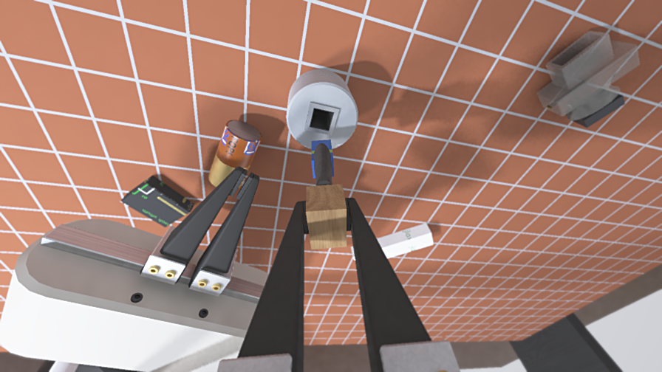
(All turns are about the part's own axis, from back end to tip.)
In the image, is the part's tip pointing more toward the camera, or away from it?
Away
